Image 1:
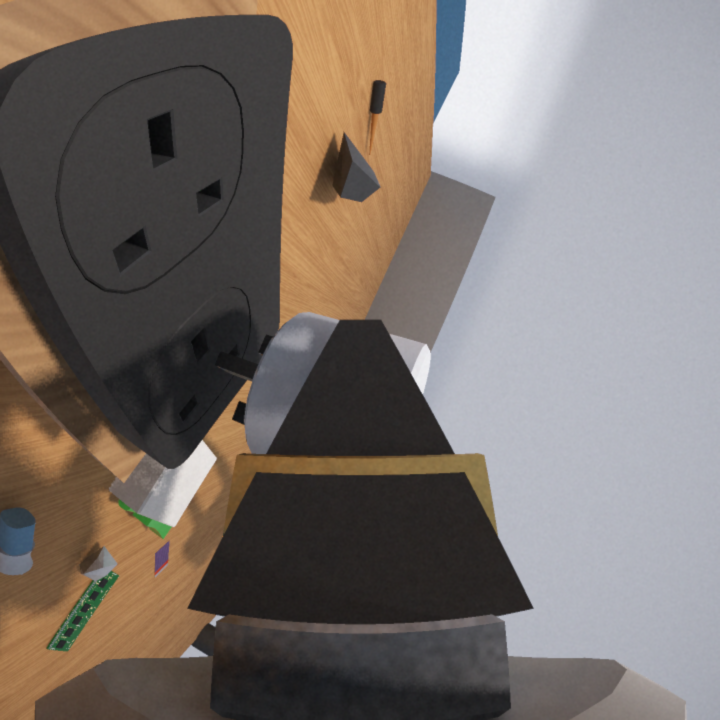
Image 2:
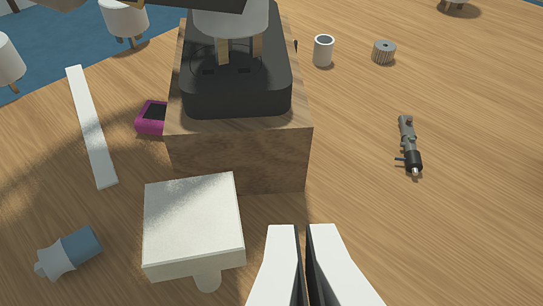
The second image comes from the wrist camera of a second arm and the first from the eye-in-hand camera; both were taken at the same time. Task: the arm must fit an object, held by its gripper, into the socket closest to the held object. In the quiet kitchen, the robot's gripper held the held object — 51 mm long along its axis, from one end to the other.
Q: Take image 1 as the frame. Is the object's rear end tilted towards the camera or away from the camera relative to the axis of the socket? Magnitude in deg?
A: towards, 7.9°
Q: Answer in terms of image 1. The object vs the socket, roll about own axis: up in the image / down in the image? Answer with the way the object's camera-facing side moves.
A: down
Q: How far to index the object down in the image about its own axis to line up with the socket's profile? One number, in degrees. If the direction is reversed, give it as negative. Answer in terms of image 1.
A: -25.9
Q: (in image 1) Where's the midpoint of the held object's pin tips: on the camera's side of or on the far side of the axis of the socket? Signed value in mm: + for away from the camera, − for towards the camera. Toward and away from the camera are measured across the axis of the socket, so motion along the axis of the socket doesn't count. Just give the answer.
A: 5
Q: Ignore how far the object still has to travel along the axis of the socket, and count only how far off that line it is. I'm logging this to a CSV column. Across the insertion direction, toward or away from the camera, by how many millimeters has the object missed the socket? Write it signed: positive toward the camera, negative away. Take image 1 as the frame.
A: -5
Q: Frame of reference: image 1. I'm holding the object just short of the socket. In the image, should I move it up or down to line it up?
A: down
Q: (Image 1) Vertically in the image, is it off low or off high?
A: High
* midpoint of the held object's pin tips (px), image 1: [236, 369]
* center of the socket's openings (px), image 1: [205, 362]
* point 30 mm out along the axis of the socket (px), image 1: [296, 411]
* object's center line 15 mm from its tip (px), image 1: [280, 385]
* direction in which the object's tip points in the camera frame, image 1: [-0.93, -0.28, 0.25]
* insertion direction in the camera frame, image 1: [-0.90, -0.41, 0.13]
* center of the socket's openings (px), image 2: [225, 61]
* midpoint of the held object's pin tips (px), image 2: [232, 54]
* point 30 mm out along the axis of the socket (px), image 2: [221, 16]
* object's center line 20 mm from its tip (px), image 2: [230, 20]
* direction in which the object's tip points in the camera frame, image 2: [-0.03, 0.77, 0.63]
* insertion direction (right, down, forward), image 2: [-0.01, 0.65, 0.76]
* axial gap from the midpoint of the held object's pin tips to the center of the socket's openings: 7 mm
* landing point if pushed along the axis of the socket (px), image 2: [233, 64]
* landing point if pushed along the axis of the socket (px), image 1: [216, 358]
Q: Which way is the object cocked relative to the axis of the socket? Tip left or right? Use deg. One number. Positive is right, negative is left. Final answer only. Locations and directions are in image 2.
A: -2.5
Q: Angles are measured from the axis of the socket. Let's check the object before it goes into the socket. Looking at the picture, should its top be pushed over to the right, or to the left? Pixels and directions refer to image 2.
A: Left
